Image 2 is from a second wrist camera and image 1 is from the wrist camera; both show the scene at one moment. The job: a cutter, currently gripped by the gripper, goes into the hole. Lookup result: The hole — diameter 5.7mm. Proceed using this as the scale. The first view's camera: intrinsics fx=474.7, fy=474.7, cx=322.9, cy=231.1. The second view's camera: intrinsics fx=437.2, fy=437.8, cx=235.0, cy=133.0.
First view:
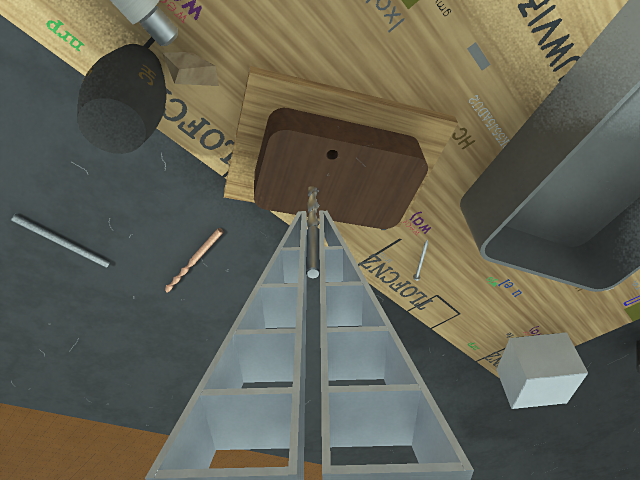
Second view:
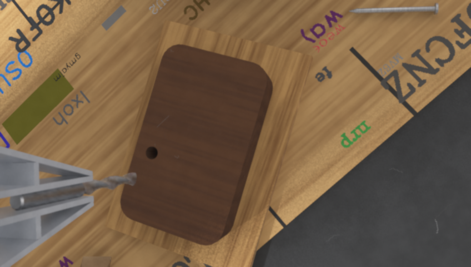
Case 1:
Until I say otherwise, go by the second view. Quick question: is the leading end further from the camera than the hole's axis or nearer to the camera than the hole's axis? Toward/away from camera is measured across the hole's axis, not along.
Nearer
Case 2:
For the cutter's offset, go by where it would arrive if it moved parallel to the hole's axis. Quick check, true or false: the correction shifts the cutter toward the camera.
False
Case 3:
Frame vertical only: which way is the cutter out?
Toward the bottom
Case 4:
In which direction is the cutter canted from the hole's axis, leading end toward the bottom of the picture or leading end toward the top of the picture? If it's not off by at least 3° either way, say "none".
Up
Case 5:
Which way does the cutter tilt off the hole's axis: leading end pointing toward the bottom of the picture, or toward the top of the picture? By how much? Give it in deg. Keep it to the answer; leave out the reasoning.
Up, 4°
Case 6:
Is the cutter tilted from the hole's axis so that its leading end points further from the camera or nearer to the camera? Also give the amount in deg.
Nearer, 8°
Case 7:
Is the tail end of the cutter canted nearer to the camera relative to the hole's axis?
No
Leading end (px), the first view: (313, 188)
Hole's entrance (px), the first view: (332, 154)
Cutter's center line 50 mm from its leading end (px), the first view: (313, 261)
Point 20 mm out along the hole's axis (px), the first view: (336, 181)
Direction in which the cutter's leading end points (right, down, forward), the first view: [-0.01, -0.59, 0.81]
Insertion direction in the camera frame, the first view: [-0.09, -0.70, 0.71]
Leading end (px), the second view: (134, 178)
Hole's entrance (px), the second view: (151, 152)
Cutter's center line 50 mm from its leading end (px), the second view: (33, 197)
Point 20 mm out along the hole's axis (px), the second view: (131, 151)
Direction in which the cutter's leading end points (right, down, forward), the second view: [0.35, -0.01, 0.94]
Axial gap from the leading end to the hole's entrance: 22 mm
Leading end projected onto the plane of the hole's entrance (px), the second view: (155, 176)
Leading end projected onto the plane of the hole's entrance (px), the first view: (310, 159)
